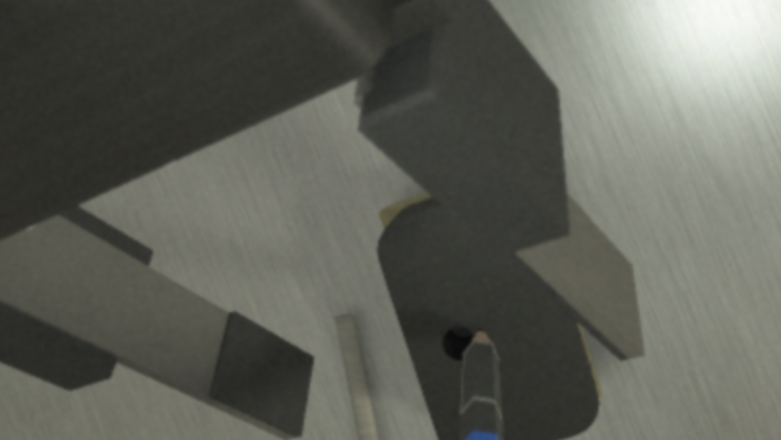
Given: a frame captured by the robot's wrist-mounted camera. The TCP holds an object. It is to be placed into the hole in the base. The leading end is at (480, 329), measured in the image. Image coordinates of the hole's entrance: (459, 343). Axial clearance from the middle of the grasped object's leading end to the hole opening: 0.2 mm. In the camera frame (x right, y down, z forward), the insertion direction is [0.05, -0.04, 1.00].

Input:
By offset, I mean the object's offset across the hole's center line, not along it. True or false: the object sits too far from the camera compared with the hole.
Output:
False

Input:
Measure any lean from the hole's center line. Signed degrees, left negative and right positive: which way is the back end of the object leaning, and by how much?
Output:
+3°

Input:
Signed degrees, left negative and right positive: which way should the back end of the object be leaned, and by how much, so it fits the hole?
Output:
-3°

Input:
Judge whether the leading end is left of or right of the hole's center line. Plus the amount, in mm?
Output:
6.1 mm right
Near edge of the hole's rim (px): (462, 326)
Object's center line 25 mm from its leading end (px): (481, 361)
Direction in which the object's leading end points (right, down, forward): [0.00, -0.06, 1.00]
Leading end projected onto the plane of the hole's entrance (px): (480, 329)
